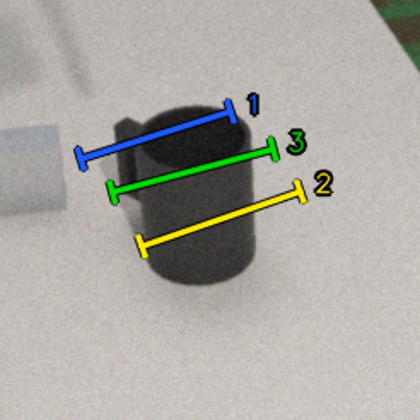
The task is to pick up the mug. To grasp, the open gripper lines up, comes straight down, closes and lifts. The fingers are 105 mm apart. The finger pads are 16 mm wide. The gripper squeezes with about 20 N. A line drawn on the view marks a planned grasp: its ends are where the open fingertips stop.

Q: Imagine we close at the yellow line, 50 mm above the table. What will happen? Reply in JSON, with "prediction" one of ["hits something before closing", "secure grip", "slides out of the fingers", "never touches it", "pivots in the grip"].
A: {"prediction": "slides out of the fingers"}
